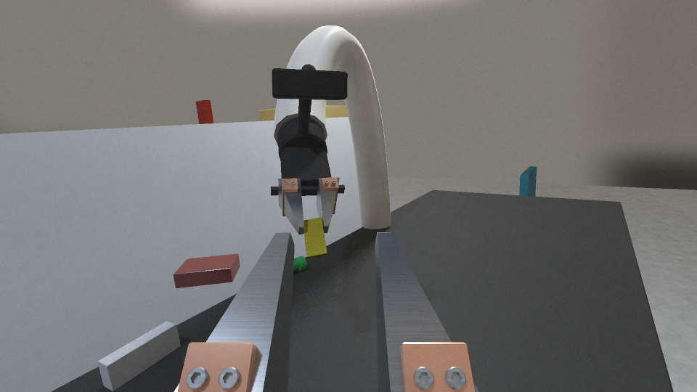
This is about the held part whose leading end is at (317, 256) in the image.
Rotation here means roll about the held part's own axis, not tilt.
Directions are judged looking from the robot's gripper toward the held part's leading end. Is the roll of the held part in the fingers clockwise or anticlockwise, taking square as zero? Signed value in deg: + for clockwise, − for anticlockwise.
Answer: 12
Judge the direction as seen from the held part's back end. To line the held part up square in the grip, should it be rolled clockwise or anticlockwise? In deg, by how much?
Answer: 12° anticlockwise
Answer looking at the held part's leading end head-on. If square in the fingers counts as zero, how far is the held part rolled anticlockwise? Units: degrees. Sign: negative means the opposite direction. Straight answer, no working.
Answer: 12
